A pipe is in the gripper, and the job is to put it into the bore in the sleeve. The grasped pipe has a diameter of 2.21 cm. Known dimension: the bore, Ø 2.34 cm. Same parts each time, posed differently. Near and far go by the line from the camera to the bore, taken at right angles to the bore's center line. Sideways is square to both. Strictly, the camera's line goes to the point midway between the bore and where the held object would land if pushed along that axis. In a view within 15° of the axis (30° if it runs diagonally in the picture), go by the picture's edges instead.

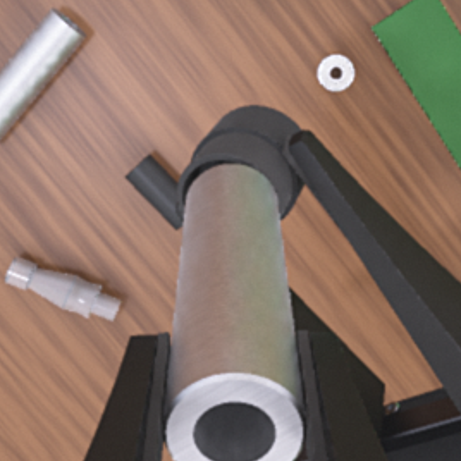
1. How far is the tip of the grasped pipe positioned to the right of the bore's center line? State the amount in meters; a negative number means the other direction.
0.0013
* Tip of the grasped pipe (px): (231, 205)
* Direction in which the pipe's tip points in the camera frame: [-0.02, -0.41, 0.91]
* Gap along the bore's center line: 0.0036 m

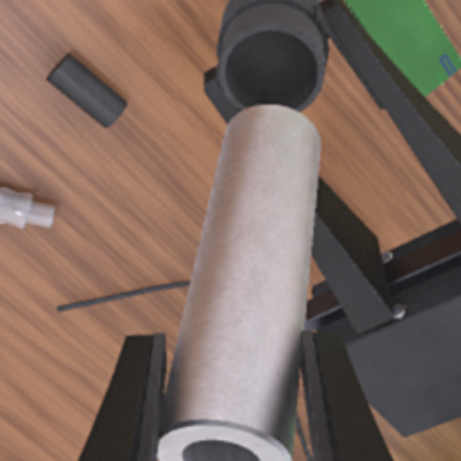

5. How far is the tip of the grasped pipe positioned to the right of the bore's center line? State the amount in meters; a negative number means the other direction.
0.0010
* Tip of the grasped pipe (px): (272, 143)
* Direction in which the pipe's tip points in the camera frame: [0.13, -0.67, 0.73]
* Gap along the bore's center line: 0.0251 m

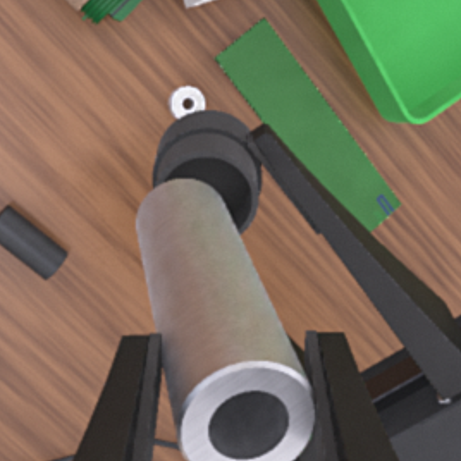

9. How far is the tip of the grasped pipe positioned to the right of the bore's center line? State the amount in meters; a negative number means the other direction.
-0.0055
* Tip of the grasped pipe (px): (182, 221)
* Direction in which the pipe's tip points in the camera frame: [-0.20, -0.34, 0.92]
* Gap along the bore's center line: 0.0108 m
